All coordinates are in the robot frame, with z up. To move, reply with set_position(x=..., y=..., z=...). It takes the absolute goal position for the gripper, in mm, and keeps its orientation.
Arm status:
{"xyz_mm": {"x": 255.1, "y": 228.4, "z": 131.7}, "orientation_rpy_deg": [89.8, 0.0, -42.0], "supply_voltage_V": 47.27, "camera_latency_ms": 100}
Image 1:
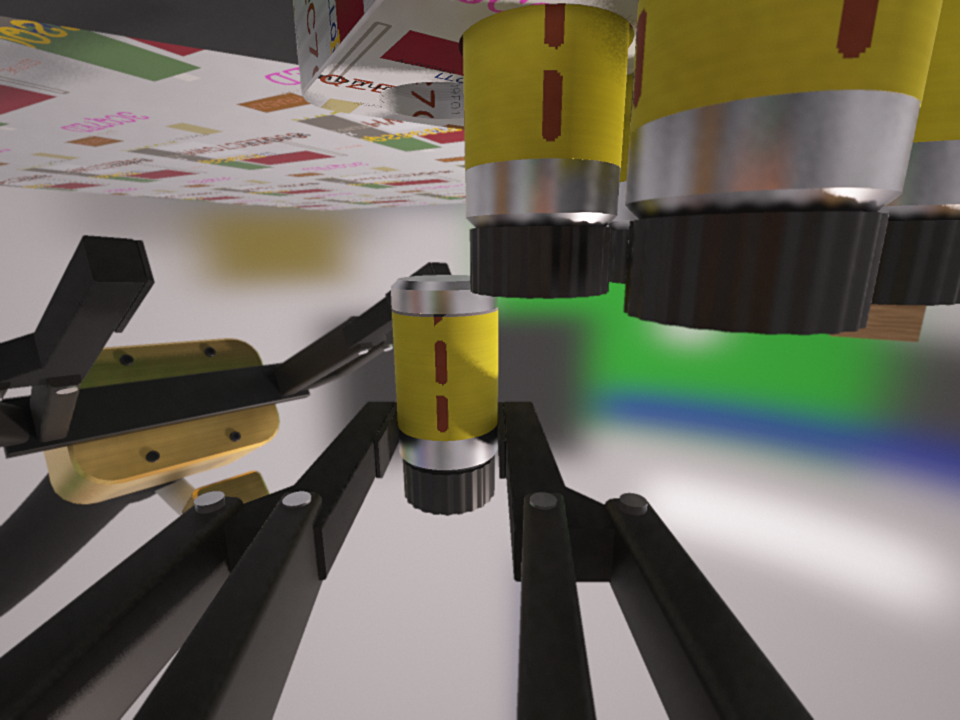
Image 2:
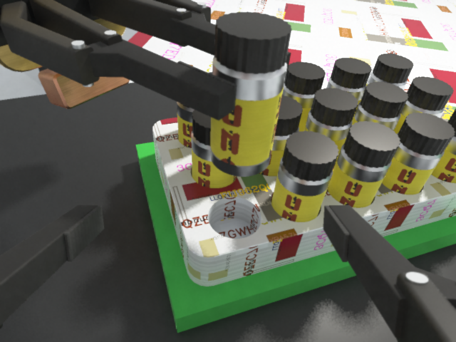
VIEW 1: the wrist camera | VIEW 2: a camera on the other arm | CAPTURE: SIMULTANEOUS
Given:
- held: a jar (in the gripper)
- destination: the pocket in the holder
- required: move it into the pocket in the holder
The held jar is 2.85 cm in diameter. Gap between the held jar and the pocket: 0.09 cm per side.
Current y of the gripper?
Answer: 228.4 mm
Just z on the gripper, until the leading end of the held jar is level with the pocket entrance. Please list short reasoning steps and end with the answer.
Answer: Now at {"x": 255.1, "y": 228.4, "z": 131.7}
Move by {"x": 0.0, "y": 0.0, "z": -42.5}
x: 255.1 + 0.0 = 255.1
y: 228.4 + 0.0 = 228.4
z: 131.7 - 42.5 = 89.2
So: set_position(x=255.1, y=228.4, z=89.2)
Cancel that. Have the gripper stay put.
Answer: set_position(x=255.1, y=228.4, z=131.7)
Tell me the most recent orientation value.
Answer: [89.8, 0.0, -42.0]
